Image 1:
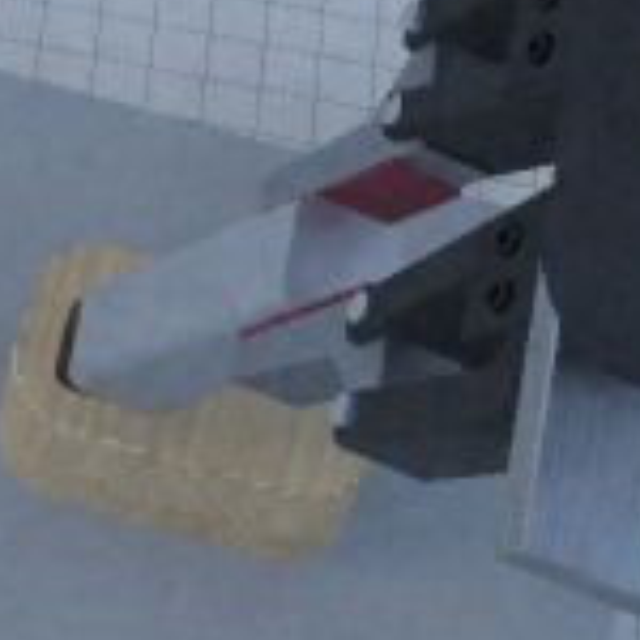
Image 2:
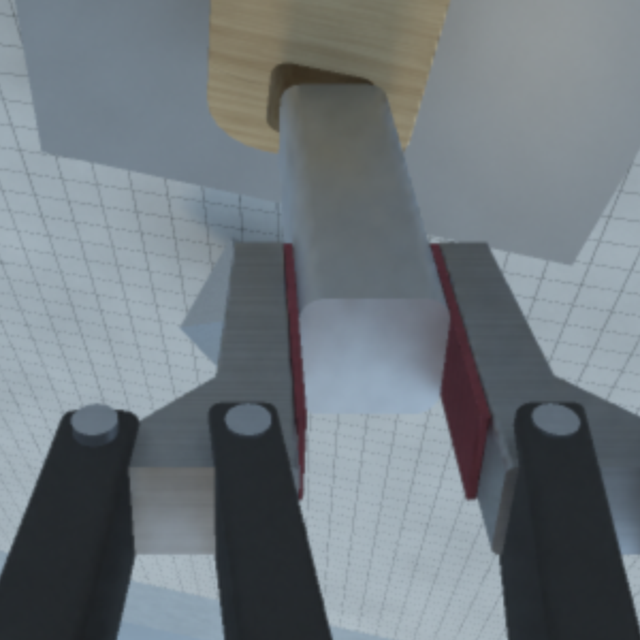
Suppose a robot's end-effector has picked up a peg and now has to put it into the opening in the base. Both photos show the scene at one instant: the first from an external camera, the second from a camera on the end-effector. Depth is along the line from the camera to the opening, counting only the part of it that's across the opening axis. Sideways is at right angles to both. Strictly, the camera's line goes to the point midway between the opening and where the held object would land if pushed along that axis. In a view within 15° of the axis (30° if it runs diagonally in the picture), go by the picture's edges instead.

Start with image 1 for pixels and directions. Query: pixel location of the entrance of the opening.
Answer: (118, 354)
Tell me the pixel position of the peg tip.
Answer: (124, 351)
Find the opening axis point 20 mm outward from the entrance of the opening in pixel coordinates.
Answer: (142, 285)
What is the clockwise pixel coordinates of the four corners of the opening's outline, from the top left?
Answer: (73, 291), (186, 323), (165, 417), (50, 385)
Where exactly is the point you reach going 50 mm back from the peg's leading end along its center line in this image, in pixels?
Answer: (304, 280)
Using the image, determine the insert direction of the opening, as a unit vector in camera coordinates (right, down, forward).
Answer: [-0.04, 0.61, 0.79]
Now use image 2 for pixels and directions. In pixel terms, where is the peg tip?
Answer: (332, 133)
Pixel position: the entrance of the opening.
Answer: (320, 106)
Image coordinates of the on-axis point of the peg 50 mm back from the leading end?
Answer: (362, 311)
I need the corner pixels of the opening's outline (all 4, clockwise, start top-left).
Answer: (272, 59), (381, 81), (365, 151), (264, 130)
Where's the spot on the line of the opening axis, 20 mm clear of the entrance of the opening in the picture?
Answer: (297, 198)
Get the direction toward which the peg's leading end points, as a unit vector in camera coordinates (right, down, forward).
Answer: [0.00, -0.53, 0.85]
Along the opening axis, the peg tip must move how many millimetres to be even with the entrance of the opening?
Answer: 5.7 mm
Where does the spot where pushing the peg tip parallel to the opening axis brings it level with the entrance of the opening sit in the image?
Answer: (338, 108)
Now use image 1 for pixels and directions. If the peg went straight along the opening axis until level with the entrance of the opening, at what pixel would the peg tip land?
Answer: (118, 370)
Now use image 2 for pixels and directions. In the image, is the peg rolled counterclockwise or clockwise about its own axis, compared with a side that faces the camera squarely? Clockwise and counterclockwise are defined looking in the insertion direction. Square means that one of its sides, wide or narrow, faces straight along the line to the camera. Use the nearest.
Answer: clockwise
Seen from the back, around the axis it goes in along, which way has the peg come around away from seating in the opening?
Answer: Counterclockwise
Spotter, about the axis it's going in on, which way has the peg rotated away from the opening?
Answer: Counterclockwise
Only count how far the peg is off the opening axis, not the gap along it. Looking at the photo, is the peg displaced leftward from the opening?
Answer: No
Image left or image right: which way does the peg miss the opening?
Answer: Image right
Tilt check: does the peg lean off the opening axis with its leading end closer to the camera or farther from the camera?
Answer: farther
